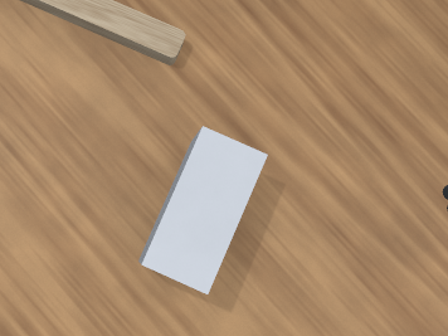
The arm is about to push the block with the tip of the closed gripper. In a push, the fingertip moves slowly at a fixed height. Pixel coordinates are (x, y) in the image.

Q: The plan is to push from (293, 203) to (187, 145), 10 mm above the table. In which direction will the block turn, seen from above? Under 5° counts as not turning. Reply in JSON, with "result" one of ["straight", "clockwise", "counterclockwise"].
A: {"result": "counterclockwise"}

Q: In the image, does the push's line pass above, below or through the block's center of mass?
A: Above it

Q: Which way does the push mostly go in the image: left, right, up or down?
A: left
